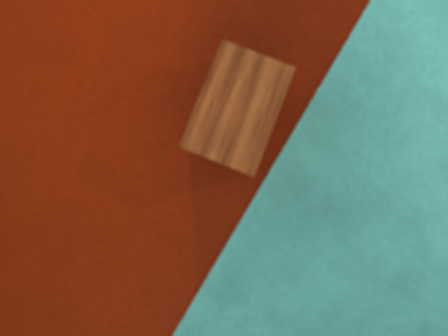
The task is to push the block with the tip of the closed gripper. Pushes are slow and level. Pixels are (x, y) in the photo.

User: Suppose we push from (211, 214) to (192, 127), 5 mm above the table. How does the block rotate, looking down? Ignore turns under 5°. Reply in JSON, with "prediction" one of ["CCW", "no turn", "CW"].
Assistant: {"prediction": "CW"}
